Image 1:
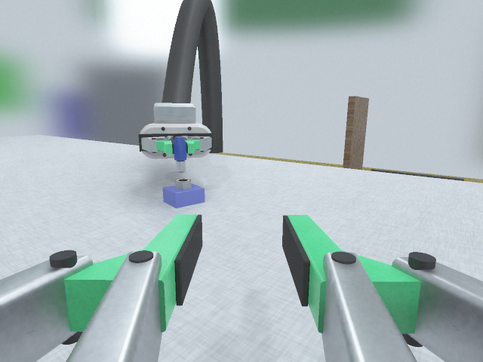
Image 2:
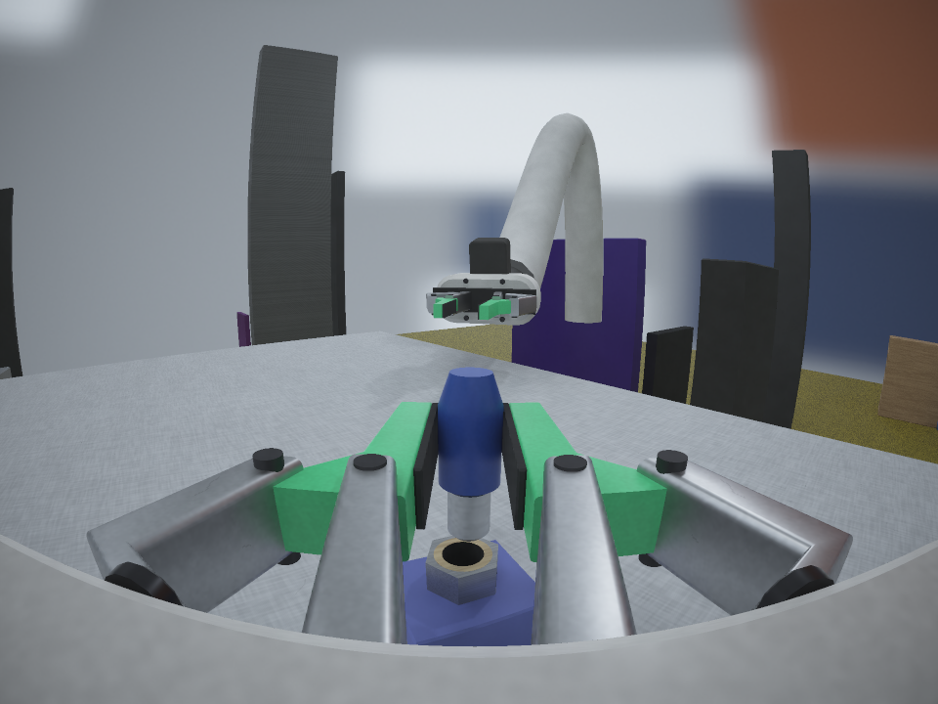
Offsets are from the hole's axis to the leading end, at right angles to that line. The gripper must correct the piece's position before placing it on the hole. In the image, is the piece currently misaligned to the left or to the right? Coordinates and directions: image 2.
To the right

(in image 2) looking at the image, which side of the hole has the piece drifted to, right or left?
right

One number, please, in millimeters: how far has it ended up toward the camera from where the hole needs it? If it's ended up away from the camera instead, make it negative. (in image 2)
+4 mm

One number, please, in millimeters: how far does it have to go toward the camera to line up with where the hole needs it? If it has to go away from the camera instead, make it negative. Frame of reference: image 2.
-4 mm

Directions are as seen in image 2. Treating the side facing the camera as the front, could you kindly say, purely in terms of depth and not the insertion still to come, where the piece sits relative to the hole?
In front of it
